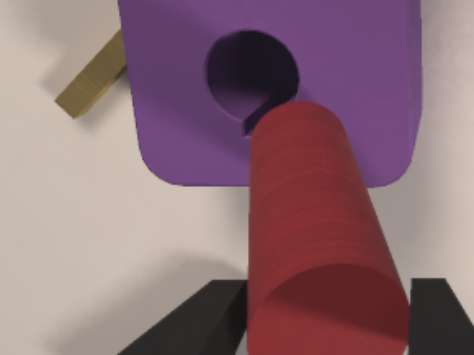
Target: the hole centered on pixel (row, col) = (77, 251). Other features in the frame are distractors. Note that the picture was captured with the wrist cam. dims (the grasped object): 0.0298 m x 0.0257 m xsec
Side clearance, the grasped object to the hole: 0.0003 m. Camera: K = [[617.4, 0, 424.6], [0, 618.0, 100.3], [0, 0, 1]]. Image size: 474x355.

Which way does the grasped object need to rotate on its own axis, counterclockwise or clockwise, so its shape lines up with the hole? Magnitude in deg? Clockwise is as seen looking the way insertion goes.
0°

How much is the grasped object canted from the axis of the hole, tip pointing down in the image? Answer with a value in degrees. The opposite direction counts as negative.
-4

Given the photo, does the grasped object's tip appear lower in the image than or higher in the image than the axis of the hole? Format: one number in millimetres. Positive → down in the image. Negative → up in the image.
16

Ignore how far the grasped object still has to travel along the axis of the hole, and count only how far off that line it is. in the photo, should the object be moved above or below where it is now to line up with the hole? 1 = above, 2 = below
1

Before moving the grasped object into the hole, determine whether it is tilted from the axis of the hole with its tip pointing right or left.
Left

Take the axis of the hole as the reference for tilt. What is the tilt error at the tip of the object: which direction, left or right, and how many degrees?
Left, 18°

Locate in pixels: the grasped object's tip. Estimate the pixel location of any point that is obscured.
[299, 146]

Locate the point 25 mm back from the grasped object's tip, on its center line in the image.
[307, 188]

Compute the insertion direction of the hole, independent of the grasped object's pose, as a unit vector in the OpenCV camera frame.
[0.06, -0.27, 0.96]

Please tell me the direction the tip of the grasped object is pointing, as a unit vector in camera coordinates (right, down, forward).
[-0.25, -0.32, 0.91]

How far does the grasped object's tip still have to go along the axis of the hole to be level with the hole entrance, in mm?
11 mm

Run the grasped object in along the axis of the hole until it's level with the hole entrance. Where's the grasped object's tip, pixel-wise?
[309, 133]

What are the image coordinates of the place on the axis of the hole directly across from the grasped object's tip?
[238, 87]

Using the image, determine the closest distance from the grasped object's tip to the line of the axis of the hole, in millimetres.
22
